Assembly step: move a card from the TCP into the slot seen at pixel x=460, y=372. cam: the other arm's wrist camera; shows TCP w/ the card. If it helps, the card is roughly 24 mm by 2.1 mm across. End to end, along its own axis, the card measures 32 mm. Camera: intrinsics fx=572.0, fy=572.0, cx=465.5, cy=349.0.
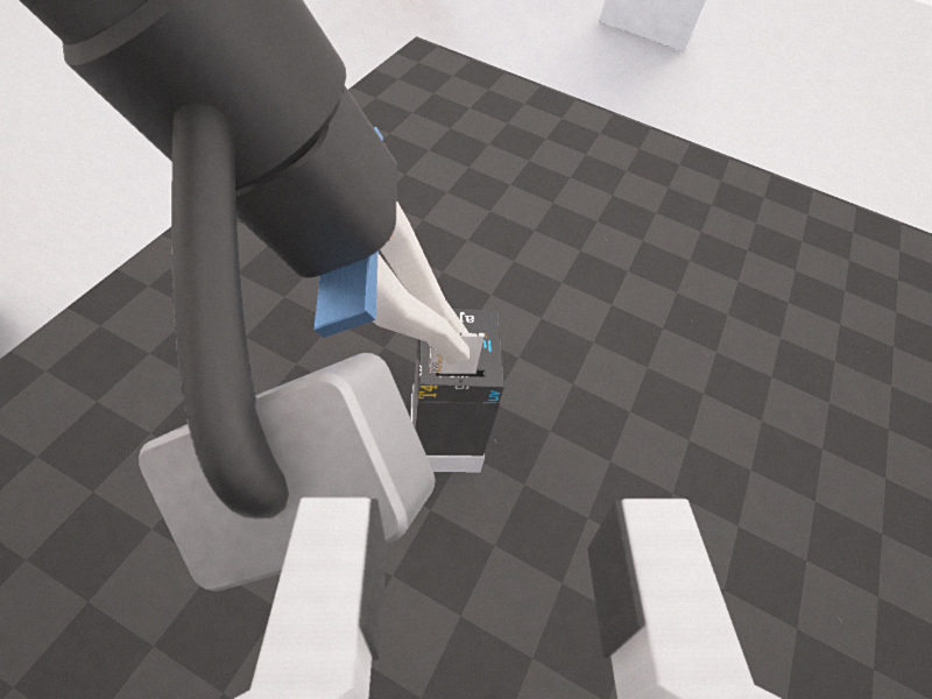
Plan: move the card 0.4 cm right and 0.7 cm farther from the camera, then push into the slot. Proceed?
Yes. It's already straight, so go ahead.

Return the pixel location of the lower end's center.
(452, 371)

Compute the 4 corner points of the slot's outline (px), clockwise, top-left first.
(435, 368), (484, 369), (485, 376), (435, 375)

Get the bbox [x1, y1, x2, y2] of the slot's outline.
[435, 368, 485, 376]

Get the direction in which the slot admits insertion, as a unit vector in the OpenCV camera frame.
[-0.11, 0.57, 0.81]

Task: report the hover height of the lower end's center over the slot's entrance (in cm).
1.0

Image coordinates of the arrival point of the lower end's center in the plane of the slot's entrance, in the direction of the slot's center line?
(450, 381)

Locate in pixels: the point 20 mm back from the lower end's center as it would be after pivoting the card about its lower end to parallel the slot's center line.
(455, 349)

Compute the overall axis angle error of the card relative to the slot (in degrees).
0
